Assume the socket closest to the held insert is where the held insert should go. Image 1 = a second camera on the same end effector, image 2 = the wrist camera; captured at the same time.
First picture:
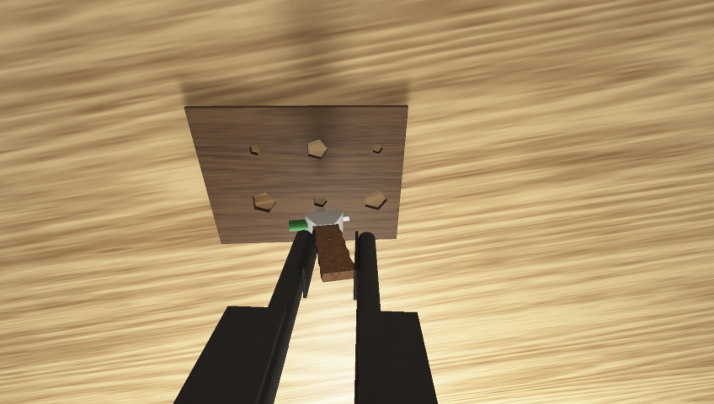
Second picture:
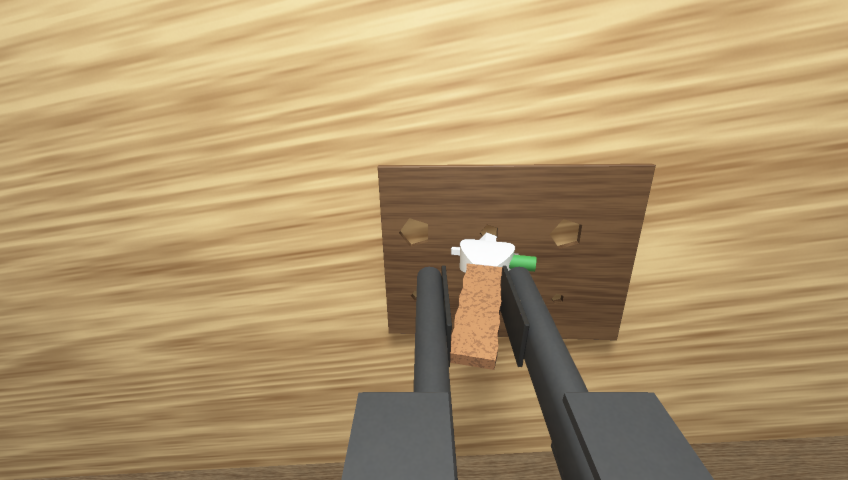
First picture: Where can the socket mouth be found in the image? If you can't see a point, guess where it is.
(319, 201)
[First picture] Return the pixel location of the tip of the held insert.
(321, 212)
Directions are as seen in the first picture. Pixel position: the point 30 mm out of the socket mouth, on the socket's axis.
(317, 229)
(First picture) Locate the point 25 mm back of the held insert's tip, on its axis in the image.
(326, 230)
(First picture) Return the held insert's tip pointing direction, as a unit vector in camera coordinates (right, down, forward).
[-0.21, -0.34, 0.92]
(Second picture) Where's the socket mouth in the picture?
(489, 233)
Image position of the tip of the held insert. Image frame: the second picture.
(488, 239)
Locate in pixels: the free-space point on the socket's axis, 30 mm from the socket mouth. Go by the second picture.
(497, 261)
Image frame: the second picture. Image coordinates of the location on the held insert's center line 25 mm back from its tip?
(483, 274)
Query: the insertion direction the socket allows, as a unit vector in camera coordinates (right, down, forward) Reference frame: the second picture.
[0.08, -0.37, 0.93]
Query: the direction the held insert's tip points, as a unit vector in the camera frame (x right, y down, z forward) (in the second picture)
[0.22, -0.51, 0.83]
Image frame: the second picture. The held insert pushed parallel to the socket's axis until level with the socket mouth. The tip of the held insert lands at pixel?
(486, 231)
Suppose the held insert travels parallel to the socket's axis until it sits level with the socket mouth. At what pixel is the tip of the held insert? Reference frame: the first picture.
(322, 203)
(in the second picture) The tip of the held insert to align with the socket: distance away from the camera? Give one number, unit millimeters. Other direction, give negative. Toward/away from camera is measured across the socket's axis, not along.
2
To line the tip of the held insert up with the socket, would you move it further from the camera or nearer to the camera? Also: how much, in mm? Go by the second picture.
2 mm further
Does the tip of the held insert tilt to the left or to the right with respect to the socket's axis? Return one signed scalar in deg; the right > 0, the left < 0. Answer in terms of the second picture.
11
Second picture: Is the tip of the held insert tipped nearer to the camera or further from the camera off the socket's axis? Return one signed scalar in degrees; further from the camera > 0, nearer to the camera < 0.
-6
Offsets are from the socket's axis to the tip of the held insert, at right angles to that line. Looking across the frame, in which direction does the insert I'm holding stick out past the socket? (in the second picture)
To the left.
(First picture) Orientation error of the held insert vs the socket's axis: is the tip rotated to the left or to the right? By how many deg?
8° left
